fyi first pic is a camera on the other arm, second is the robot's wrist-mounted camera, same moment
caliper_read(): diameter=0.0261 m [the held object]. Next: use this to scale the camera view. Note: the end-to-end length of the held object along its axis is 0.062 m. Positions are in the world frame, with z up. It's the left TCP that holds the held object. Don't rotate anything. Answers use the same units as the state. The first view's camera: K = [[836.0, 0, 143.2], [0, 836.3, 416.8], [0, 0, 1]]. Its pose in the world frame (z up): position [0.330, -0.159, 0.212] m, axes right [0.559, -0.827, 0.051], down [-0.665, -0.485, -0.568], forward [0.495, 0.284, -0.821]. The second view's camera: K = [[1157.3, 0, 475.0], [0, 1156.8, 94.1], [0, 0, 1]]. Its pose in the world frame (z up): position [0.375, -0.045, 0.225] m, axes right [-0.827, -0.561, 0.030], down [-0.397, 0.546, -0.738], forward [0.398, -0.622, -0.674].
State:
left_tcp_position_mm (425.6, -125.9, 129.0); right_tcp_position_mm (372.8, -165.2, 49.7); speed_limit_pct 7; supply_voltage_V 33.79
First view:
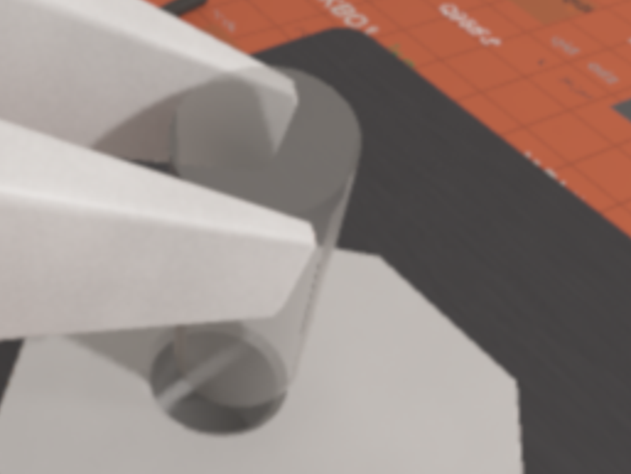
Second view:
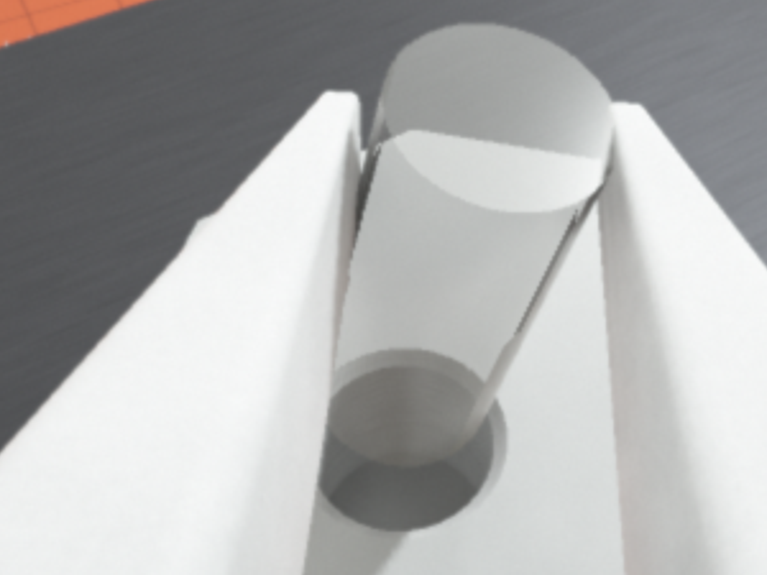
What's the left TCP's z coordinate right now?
129.0

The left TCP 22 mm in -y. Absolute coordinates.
(425.6, -147.9, 129.0)
